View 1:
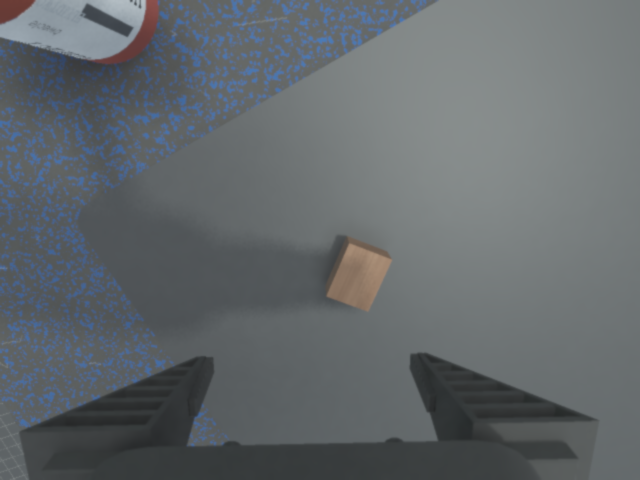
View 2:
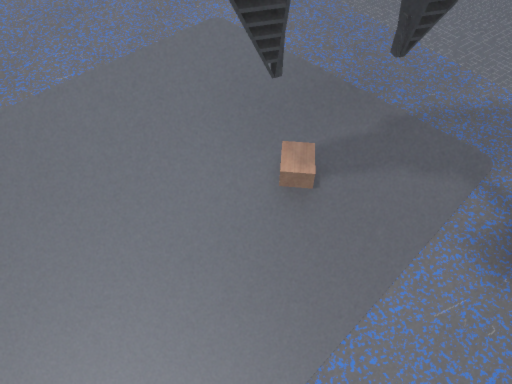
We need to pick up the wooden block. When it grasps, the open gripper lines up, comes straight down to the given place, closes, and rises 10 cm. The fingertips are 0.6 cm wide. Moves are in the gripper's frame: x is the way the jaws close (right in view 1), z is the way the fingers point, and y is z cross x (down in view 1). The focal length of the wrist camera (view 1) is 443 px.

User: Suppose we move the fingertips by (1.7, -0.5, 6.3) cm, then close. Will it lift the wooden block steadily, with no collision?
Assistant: Yes.

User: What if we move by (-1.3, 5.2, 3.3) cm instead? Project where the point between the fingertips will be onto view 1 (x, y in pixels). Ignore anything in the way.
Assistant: (283, 427)

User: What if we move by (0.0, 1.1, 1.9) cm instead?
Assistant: (312, 362)

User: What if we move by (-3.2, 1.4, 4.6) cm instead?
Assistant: (241, 337)

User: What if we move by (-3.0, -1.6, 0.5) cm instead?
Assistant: (223, 314)

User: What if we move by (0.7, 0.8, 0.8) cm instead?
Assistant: (330, 371)

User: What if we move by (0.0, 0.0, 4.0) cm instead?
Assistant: (311, 313)

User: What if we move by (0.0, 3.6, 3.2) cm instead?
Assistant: (312, 398)
